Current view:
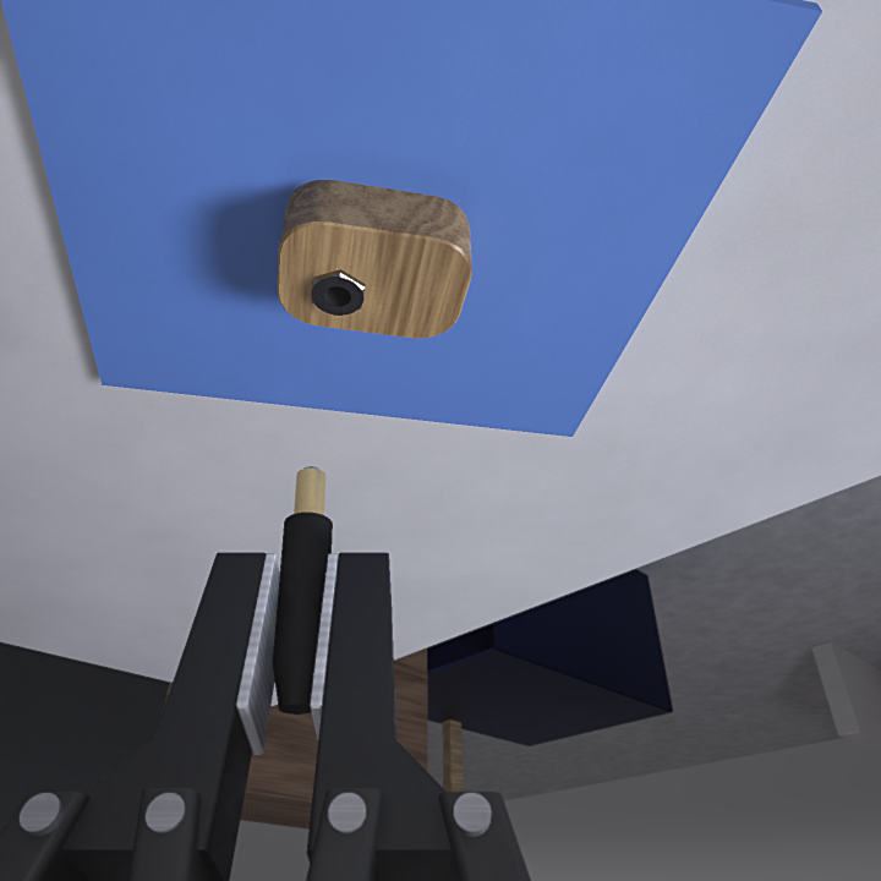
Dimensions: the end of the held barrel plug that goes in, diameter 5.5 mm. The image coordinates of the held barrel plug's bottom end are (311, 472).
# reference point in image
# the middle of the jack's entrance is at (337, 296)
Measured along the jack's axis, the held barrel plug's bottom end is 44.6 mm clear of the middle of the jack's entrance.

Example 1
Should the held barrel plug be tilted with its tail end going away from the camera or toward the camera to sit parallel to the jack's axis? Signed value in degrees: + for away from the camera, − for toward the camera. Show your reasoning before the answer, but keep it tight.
If it were straight, the held barrel plug would be seen about 57° from end-on
It's seen about 57° from end-on
Its tail end leans 57 - 57 = 0°
Final answer: 0
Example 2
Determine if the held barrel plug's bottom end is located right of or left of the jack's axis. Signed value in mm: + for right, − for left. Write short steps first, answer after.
Tip at (311, 472), jack at (337, 296)
Gap along the axis ≈ 44.6 mm
Pushed straight in, it lands at (329, 302)
Its miss has a component of 7.7 px left
Scale that way ≈ 4.6 px/mm
Offset = 7.7 / 4.6 = 1.7 mm
Final answer: -1.7
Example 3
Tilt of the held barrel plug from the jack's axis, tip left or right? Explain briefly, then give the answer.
Tip at (311, 472)
30 mm back along its center line: (302, 626)
If it were straight, that would be at (295, 625)
The difference has a component of 6.5 px right
At about 6.18 px/mm, that's 6.5 / 6.18 = 1.1 mm
Its tail end leans asin(1.1 / 30) = 2° that way, so its tip points left
Final answer: left
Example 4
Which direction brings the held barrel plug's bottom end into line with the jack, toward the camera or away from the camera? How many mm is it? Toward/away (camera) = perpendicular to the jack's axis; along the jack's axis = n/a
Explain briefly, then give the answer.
Tip at (311, 472), jack at (337, 296)
Gap along the axis ≈ 44.6 mm
Pushed straight in, it lands at (329, 302)
Its miss has a component of 7.1 px away from the camera
Scale that way ≈ 3.31 px/mm
Offset = 7.1 / 3.31 = 2.1 mm
Final answer: toward, 2.1 mm
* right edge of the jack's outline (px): (351, 298)
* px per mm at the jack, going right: 4.6
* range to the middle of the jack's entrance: 16.9 cm
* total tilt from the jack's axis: 2 deg
